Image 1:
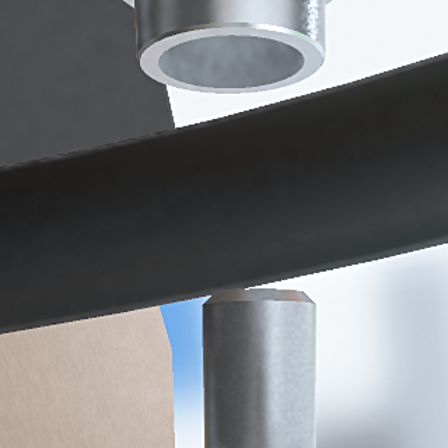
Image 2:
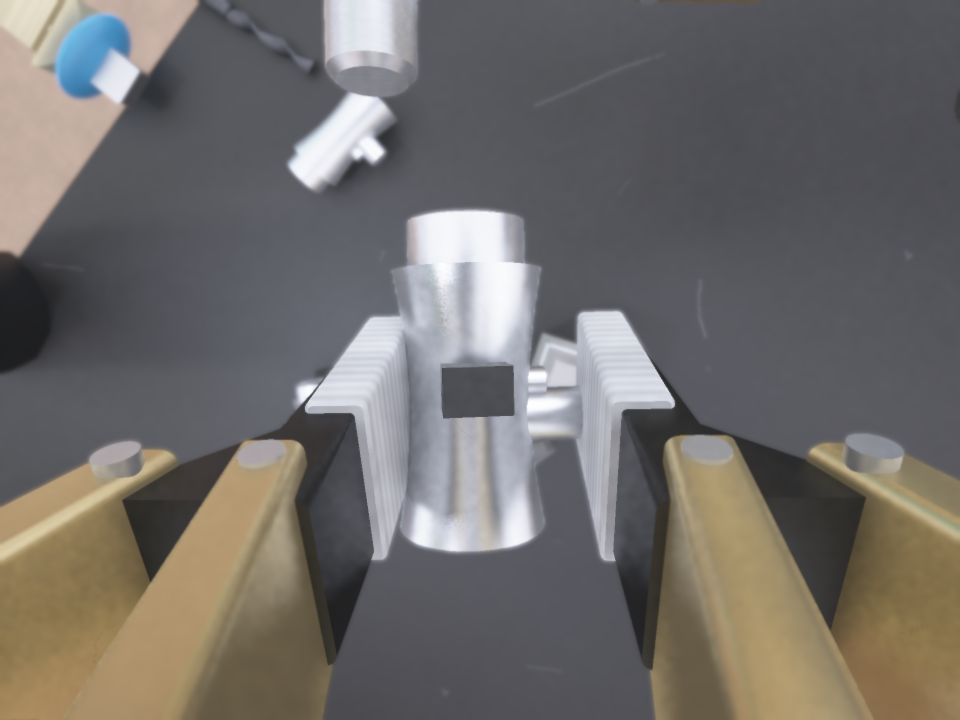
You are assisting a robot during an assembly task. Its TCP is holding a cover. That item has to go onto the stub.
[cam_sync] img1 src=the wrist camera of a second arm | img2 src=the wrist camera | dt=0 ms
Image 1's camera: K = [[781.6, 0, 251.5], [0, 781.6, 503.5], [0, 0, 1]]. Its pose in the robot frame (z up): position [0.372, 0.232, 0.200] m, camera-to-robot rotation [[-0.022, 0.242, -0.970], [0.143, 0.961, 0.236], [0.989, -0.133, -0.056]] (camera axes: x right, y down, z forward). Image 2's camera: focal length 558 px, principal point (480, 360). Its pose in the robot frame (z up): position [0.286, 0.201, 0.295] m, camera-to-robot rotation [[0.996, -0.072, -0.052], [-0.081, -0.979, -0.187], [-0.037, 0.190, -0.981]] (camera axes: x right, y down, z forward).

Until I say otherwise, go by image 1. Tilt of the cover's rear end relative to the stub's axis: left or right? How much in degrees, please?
left, 1°
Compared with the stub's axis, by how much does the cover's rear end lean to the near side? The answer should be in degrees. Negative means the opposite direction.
1
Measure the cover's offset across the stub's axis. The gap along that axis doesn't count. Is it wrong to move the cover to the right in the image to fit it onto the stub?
No
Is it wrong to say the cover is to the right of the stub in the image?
Yes
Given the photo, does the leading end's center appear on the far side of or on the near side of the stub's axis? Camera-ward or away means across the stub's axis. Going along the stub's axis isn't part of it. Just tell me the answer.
near side
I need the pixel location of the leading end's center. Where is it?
(231, 64)
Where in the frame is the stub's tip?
(259, 293)
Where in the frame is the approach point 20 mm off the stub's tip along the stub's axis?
(258, 126)
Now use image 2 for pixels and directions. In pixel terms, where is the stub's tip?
(372, 82)
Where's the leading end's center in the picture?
(465, 221)
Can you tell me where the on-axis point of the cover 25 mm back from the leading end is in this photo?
(468, 369)
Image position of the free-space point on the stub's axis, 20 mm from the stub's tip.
(374, 207)
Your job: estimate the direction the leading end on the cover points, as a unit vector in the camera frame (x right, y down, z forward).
[-0.02, -1.00, -0.07]
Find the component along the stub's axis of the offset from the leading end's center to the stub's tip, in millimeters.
22.0 mm
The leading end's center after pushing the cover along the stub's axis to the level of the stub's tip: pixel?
(464, 87)
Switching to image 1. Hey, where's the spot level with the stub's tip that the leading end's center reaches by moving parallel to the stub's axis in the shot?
(233, 280)
